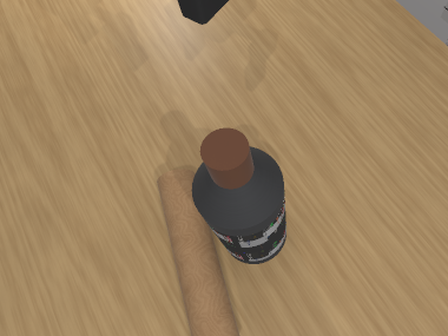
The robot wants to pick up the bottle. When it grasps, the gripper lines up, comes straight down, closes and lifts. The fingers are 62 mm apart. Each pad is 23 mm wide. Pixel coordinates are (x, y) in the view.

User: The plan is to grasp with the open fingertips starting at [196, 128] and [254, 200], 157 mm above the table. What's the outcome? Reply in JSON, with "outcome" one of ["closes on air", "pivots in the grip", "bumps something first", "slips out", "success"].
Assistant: {"outcome": "success"}
